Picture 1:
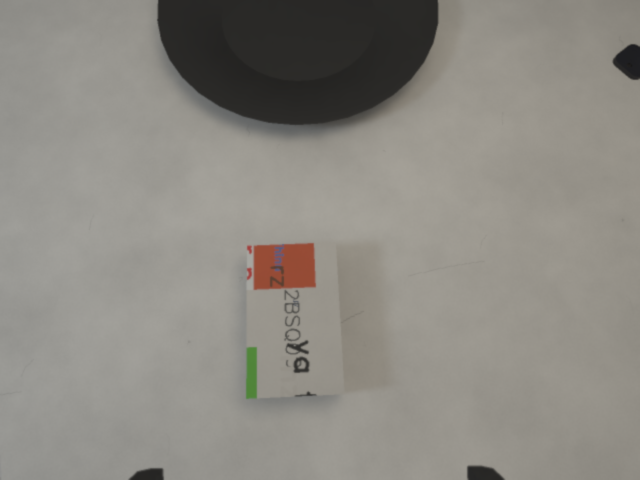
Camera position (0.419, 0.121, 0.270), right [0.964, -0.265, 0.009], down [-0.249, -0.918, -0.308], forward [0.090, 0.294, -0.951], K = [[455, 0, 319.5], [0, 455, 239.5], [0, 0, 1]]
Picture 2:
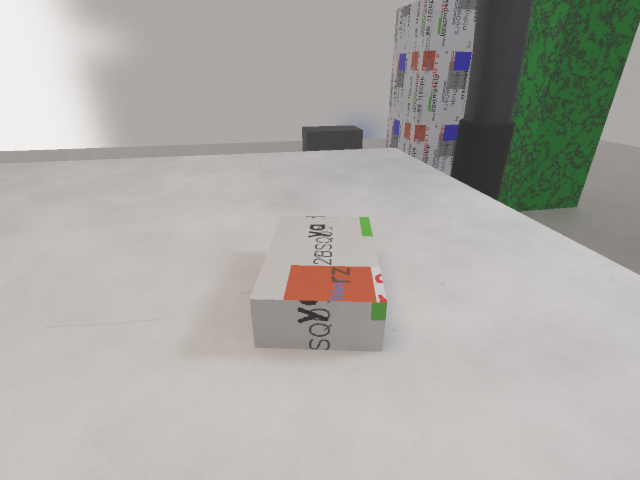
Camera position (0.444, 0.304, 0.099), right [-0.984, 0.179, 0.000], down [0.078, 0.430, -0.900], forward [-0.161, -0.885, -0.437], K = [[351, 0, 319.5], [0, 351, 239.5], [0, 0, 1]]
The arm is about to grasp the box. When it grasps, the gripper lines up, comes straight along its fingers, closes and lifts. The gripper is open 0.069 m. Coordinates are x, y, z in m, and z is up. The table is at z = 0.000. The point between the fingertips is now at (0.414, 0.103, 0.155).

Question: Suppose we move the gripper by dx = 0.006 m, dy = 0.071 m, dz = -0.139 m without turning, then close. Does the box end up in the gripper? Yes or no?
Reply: Yes

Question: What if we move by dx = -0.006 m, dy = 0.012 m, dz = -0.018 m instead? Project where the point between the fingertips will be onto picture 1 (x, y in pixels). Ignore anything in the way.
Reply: (283, 422)

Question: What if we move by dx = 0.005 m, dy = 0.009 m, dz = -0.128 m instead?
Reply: (320, 405)
